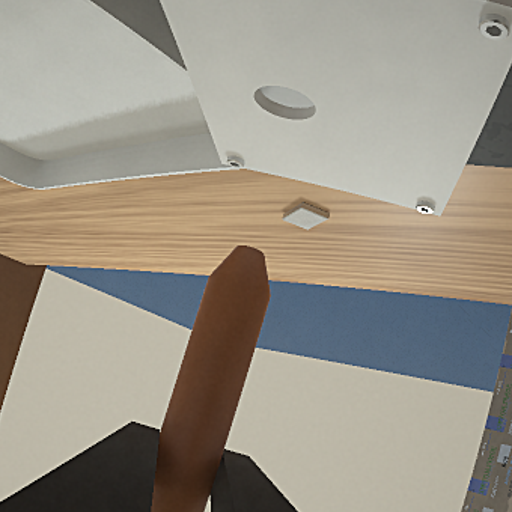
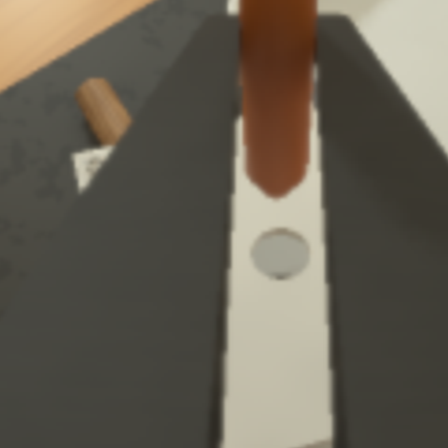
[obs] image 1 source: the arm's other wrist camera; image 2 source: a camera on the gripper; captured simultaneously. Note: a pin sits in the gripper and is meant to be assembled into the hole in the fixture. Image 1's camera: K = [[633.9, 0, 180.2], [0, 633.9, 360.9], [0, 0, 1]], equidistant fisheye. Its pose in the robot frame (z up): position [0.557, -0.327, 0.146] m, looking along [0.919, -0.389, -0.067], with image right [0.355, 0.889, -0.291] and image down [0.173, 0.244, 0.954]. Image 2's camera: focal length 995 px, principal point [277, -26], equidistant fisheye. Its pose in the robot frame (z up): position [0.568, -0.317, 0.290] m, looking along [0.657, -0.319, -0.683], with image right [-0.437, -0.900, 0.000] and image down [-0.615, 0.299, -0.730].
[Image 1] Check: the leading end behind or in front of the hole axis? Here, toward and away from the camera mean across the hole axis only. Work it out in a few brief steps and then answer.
Image 1: leading end at [250, 250], hole at [284, 103]
Image 2: leading end at [276, 187], hole at [280, 253]
Let g be the gap along the axis, d the offset away from image 1's camera, and s the offset to the right in image 1
s ≈ 1.8 mm
In image 1 it looks 31.8 mm out along the axis: 0.88 g + 0.48 d = 31.8
In image 2 it looks 14.4 mm out along the axis: 0.51 g + 0.85 d - 0.09 s = 14.4
Solving: g = 39.8 mm, d = -6.8 mm
=> in front

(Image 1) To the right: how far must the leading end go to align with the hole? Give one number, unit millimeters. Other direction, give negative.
-1.8
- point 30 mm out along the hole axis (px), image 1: [252, 214]
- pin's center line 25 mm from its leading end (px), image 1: [216, 363]
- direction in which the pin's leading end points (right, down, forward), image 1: [0.30, -0.95, 0.07]
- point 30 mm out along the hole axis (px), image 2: [281, 187]
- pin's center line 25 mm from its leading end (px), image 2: [276, 116]
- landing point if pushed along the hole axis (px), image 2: [276, 278]
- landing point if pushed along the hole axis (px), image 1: [296, 91]
